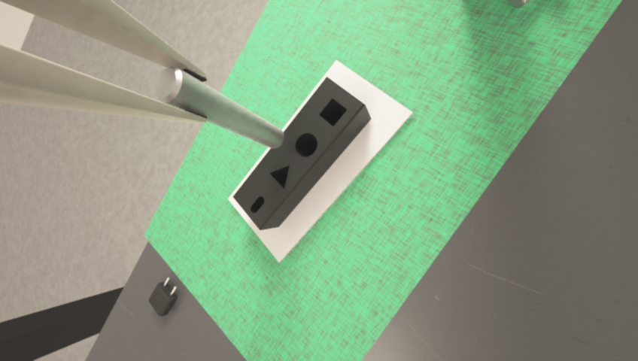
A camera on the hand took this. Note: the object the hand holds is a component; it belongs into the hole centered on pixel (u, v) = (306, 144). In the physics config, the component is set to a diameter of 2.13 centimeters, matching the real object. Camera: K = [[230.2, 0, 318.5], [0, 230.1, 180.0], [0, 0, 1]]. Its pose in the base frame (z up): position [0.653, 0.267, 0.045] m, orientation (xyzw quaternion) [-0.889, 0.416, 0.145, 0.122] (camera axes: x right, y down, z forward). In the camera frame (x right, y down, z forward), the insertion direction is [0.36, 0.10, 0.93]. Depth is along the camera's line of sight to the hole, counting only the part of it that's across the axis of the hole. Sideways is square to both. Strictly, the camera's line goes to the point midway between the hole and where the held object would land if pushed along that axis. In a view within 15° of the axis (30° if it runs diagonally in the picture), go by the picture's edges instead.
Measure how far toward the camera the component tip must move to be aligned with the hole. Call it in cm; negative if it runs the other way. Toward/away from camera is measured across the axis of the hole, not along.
2.26

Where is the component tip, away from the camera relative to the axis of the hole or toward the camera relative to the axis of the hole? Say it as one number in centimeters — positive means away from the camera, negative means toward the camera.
2.26

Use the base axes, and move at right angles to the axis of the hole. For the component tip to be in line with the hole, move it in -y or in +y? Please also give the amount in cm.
-y, 2.05 cm

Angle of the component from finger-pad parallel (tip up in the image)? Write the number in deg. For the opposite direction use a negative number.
-6

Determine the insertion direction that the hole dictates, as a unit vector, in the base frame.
[0.00, 0.00, -1.00]

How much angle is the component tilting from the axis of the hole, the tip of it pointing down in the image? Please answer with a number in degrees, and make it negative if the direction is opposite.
0

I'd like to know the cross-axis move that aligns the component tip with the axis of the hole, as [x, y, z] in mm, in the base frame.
[12.9, -20.5, 0.0]

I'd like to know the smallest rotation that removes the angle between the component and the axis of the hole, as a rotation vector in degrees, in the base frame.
[1, 0, 0]
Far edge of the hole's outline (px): (296, 140)
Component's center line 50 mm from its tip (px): (241, 121)
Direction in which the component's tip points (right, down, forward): [0.38, 0.11, 0.92]
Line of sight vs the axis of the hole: 28°
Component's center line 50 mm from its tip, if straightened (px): (242, 122)
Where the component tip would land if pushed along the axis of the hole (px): (285, 143)
